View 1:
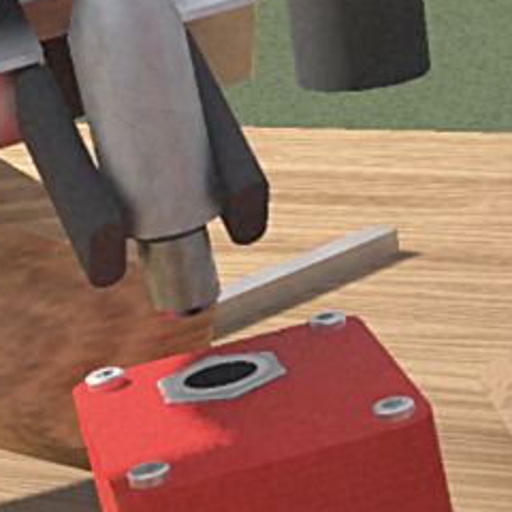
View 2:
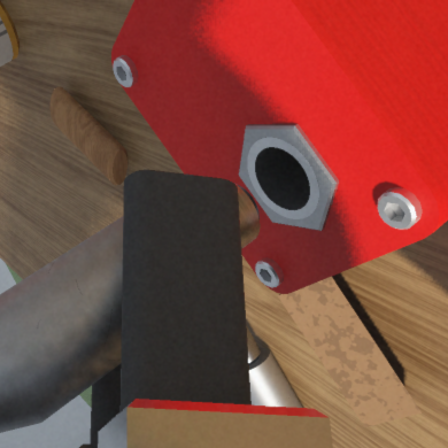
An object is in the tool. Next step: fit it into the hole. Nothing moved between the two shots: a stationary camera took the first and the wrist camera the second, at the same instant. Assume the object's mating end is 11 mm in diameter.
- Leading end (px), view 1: (188, 309)
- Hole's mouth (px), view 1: (220, 375)
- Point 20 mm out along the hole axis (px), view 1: (191, 250)
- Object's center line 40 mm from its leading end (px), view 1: (129, 50)
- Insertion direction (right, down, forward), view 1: [0.19, 0.91, 0.37]
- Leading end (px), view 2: (240, 205)
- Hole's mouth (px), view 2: (281, 179)
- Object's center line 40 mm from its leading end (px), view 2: (27, 353)
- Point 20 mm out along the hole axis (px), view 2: (194, 239)
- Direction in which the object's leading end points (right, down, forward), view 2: [0.77, -0.52, 0.36]
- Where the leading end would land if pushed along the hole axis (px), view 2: (289, 172)
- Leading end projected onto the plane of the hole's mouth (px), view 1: (204, 379)

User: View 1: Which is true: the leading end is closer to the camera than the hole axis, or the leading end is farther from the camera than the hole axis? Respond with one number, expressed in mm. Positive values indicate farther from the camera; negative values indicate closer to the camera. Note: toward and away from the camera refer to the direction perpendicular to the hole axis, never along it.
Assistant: -0.4

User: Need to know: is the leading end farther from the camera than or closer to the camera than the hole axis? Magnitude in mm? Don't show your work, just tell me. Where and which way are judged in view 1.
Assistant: Closer, 0.4 mm

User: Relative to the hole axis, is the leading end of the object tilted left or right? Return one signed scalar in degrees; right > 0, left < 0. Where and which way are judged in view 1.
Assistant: -1

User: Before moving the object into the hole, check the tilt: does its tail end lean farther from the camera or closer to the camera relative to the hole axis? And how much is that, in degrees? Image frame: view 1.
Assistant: 0°

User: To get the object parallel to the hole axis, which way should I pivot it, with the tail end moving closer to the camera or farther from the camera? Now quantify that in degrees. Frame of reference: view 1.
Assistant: 0°

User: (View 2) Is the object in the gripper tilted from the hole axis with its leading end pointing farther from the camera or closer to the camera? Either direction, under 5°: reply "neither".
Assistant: neither
